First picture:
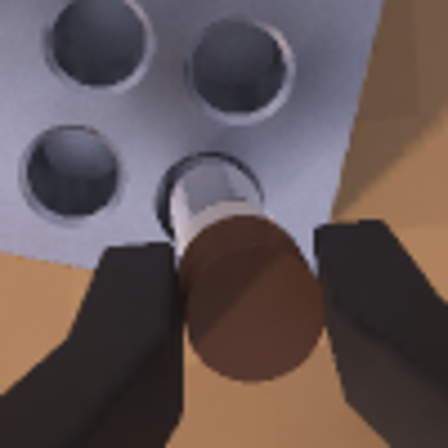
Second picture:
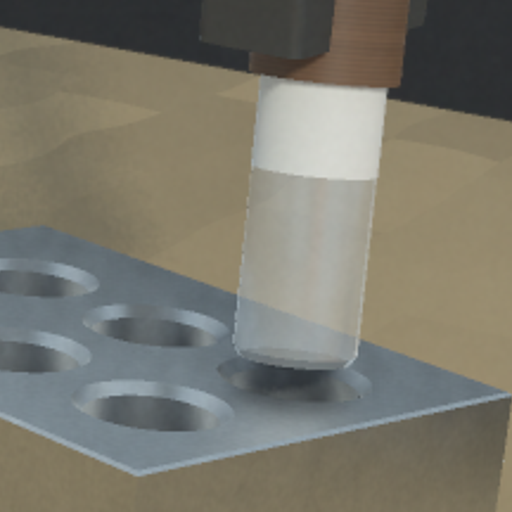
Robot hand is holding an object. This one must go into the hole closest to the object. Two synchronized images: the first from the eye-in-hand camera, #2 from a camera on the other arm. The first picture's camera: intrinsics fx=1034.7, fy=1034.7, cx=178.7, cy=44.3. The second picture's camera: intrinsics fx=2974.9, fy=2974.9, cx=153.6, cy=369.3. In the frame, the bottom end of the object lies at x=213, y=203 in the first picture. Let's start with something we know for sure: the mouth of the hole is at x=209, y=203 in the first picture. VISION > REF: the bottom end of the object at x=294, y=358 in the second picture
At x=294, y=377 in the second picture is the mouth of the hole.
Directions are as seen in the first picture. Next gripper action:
Swing the object's tail end 5° left and 4° farther from the camera, pivoting on its tip. Shift the object 0.7 mm left and 0.7 mm farther from the camera. Then slide it straight in.
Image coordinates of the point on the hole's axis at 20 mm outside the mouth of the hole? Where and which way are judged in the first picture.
x=212, y=258
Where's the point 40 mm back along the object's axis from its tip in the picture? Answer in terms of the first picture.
x=254, y=311
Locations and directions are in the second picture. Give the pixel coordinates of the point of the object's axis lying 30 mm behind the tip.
x=324, y=75
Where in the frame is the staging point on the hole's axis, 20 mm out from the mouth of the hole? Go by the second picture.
x=317, y=194
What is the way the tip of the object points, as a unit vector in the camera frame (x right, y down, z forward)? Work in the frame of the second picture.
[-0.10, 0.98, 0.18]
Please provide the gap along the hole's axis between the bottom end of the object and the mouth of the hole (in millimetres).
1.8 mm
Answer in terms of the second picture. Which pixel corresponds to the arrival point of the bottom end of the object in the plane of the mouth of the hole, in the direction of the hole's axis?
x=292, y=375
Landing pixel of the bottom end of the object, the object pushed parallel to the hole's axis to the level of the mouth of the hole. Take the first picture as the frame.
x=213, y=199
